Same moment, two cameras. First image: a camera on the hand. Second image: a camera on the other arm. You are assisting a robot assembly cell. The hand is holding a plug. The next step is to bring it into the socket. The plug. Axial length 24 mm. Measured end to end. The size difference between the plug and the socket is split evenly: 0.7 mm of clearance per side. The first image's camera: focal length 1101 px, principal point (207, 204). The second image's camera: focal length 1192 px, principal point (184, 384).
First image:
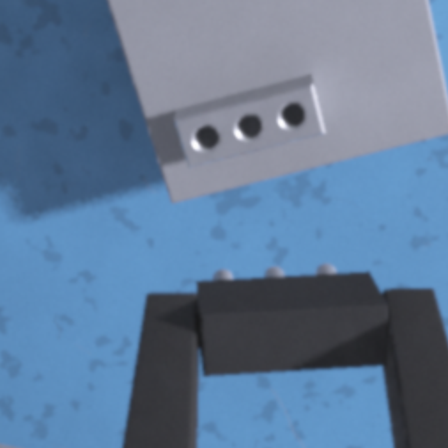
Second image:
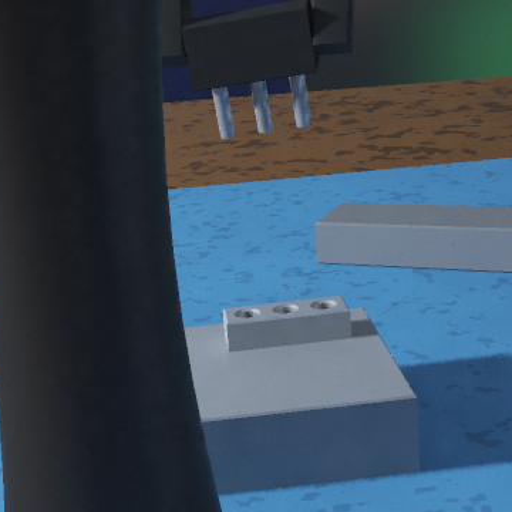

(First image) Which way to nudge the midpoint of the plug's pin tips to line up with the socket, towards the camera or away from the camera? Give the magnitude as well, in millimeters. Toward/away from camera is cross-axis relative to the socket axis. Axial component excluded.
towards, 12.3 mm

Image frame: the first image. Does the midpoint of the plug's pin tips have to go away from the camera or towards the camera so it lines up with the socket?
towards

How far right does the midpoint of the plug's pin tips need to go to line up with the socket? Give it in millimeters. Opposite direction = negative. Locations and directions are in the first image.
-2.5

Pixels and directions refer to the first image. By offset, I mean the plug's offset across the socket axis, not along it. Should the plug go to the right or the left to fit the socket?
It should go to the left.

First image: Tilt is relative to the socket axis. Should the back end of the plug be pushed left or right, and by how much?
Left, 5°

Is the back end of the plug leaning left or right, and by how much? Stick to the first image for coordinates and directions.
Right, 5°

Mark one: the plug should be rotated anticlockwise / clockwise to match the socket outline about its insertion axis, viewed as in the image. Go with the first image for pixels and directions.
anticlockwise

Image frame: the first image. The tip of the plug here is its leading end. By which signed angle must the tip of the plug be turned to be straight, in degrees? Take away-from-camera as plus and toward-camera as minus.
-5°

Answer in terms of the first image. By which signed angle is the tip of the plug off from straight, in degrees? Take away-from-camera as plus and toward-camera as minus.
+5°
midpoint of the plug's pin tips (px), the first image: (274, 276)
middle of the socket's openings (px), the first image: (249, 127)
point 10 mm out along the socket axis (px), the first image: (250, 146)
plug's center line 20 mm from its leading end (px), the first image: (291, 329)
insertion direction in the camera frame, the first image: [0.02, -0.39, 0.92]
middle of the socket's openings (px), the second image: (285, 308)
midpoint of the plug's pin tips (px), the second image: (266, 130)
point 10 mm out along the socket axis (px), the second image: (282, 263)
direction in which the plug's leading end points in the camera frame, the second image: [0.20, 0.87, 0.45]
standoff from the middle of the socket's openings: 34.8 mm
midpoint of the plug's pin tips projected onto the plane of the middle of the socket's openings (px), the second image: (277, 290)
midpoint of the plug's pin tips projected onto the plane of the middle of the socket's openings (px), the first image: (267, 190)
